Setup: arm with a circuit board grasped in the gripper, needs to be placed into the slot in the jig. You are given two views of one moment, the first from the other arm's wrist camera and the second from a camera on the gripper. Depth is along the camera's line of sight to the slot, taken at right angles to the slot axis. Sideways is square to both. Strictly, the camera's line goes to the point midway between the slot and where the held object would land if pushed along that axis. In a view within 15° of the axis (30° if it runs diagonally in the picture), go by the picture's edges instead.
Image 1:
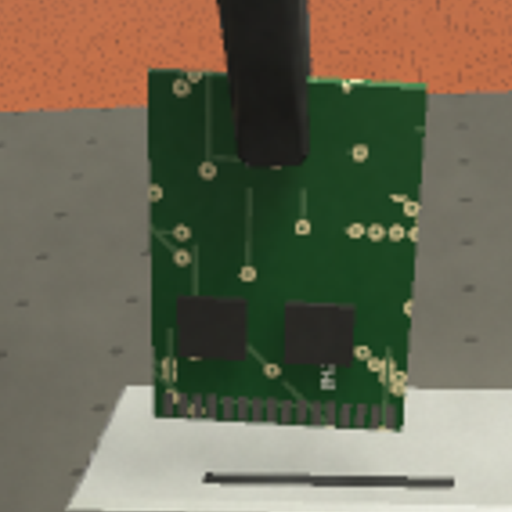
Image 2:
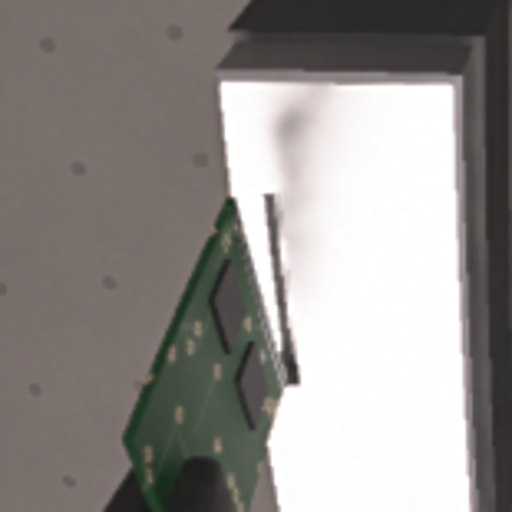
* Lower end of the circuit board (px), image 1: (278,422)
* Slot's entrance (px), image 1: (327,480)
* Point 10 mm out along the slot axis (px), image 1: (323,417)
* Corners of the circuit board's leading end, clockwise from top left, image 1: (155,412), (402,427), (402,432), (153,418)
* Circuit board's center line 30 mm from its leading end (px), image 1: (284,214)
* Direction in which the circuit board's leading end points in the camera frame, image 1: [-0.04, 0.81, 0.59]
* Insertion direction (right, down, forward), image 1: [0.06, 0.81, 0.58]
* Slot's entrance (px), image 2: (282,293)
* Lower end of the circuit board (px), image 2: (258,292)
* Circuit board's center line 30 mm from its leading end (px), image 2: (204,439)
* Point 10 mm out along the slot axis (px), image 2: (265,330)
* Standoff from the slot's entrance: 0.93 cm
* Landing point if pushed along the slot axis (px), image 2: (275,258)
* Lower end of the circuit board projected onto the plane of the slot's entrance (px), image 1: (283,481)
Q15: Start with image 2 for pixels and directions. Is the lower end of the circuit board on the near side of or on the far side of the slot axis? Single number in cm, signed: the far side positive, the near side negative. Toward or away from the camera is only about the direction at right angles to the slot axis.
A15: -0.53
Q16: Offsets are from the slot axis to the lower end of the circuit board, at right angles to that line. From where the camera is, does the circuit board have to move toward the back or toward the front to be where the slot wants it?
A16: back
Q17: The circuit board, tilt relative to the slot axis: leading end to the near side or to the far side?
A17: Near side
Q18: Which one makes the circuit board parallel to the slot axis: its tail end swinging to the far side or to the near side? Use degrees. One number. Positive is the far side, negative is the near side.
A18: -5
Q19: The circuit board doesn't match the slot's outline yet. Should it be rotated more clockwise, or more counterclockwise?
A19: It should be rotated more clockwise.
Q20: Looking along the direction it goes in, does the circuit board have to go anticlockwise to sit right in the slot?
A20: No
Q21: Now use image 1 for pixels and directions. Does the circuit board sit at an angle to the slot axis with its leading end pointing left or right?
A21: Left
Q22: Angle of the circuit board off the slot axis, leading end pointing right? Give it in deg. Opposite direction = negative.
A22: -6
